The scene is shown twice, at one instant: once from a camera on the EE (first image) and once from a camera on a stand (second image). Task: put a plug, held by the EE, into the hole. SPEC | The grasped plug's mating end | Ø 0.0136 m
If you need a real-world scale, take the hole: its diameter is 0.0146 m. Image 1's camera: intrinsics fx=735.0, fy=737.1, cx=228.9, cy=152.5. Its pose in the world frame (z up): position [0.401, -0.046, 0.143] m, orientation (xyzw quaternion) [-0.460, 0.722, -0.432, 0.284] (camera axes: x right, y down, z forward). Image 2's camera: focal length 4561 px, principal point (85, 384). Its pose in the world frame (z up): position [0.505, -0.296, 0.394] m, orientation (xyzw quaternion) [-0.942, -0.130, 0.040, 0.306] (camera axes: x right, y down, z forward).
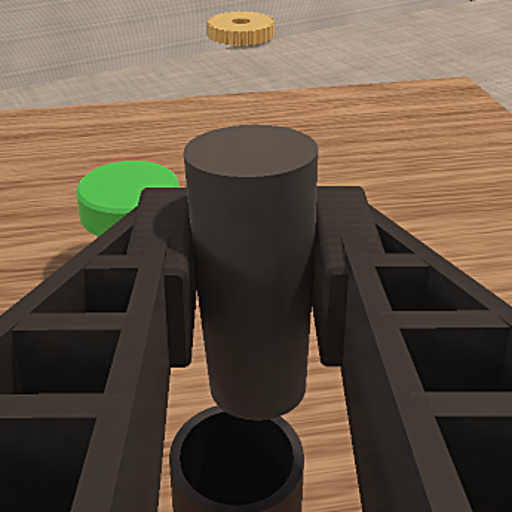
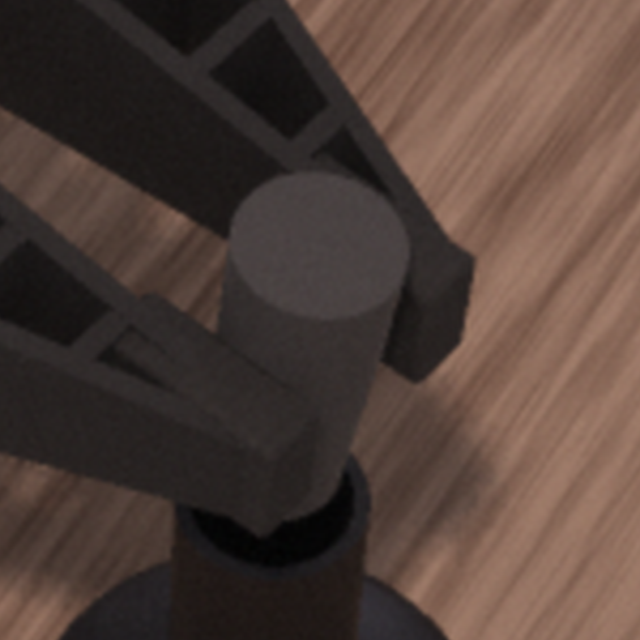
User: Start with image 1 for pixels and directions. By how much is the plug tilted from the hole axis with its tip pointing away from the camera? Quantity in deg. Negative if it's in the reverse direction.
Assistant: -5
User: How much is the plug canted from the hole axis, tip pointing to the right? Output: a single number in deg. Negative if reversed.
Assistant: 2
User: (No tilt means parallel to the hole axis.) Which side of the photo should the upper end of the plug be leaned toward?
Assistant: The right.
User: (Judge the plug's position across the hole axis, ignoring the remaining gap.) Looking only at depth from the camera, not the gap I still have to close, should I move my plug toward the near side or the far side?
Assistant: Toward the near side.
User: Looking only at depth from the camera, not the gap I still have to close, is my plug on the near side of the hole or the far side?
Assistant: It's on the far side.
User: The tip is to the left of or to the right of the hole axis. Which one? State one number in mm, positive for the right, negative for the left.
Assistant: 2.7
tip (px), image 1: (257, 385)
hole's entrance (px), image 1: (236, 454)
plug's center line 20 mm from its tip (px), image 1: (253, 244)
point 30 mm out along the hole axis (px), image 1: (234, 263)
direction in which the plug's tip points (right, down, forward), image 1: [0.04, 0.92, 0.39]
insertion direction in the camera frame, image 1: [0.01, 0.88, 0.47]
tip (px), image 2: (272, 461)
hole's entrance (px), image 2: (272, 497)
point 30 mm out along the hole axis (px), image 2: (285, 291)
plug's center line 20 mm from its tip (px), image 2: (301, 328)
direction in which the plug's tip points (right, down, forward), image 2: [-0.08, 0.56, 0.83]
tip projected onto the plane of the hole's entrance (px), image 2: (268, 528)
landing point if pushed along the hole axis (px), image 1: (257, 443)
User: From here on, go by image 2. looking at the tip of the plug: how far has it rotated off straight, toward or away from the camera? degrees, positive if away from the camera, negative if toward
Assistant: +2°
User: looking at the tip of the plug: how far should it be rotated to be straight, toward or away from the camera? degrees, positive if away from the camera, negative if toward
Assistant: -2°
